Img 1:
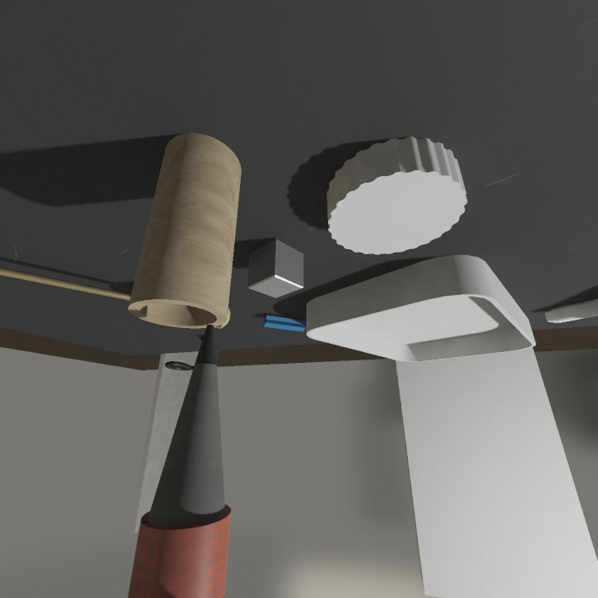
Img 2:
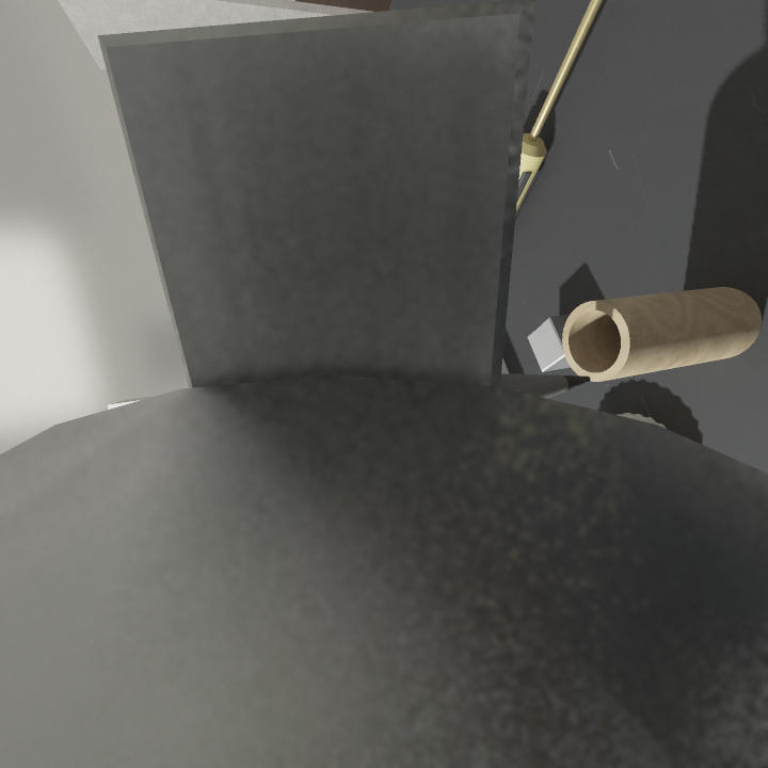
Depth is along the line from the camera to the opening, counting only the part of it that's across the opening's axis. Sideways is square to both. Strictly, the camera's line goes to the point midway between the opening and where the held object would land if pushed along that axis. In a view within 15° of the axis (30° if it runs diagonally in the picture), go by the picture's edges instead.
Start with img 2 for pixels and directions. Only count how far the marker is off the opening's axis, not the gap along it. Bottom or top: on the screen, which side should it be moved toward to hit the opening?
top
